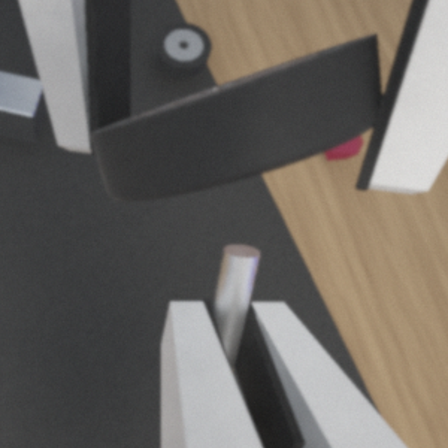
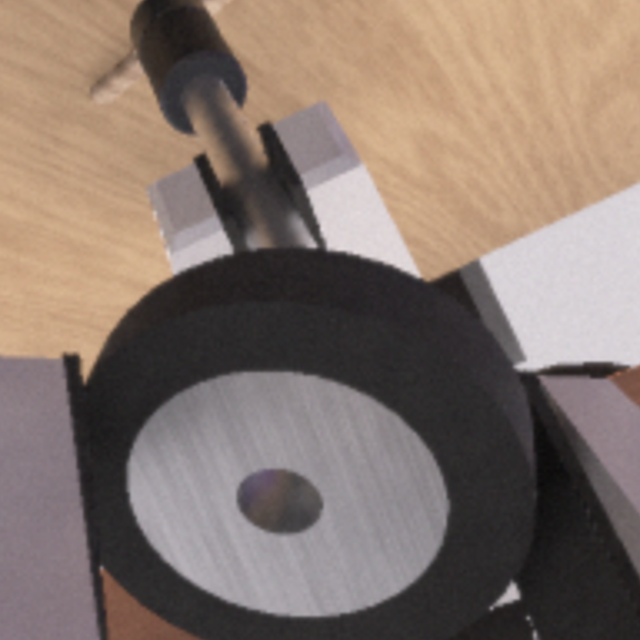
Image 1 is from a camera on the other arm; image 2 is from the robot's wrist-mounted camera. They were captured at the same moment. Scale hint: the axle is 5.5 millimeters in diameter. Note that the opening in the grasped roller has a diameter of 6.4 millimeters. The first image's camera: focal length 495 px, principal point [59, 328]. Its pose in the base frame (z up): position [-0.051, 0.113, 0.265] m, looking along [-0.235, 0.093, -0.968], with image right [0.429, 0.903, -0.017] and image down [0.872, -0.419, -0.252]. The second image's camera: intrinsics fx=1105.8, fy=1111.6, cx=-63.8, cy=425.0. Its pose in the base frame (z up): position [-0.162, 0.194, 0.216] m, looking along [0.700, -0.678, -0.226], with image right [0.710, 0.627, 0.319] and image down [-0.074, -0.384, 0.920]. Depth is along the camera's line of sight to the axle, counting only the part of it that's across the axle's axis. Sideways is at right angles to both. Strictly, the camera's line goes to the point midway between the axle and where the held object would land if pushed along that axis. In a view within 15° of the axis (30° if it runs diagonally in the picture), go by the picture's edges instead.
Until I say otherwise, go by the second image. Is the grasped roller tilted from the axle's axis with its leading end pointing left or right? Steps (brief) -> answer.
Leading end at [294, 433]
10 mm back along its center line: [277, 508]
If it were straight, that would be at [326, 512]
The difference has a component of 43.6 px left
At about 13.62 px/mm, that's 43.6 / 13.62 = 3.2 mm
Its back end leans asin(3.2 / 10) = 19° that way, so its leading end points right
Final answer: right
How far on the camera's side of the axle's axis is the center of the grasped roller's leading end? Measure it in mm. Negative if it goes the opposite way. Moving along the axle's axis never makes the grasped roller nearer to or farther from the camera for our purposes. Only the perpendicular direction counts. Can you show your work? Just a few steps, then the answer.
The second image: leading end at [294, 433], axle at [297, 276]
The first image: leading end at [232, 158], axle at [241, 251]
Let g be the gap along the axis, d the offset away from the second image's camera, and s the offset to the right in the second image
s ≈ -5.6 mm
In the second image it looks 11.5 mm out along the axis: 0.54 g + 0.84 d + 0.04 s = 11.5
In the first image it looks 12.0 mm out along the axis: 0.93 g - 0.33 d + 0.13 s = 12.0
Solving: g = 15.2 mm, d = 4.2 mm
Final answer: -4.2
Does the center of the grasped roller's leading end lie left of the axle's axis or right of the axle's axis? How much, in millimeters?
5.6 mm left
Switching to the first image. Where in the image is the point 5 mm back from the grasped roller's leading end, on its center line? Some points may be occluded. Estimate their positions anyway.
[224, 121]
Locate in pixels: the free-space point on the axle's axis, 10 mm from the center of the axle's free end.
[254, 188]
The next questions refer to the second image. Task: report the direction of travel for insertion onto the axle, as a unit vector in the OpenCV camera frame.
[0.02, -0.59, 0.81]
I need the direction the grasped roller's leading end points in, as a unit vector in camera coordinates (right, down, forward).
[0.37, -0.57, 0.74]
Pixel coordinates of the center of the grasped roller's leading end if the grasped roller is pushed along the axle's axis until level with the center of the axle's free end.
[255, 338]
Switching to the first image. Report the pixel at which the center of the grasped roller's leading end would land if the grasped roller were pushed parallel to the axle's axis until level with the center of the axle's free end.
[214, 261]
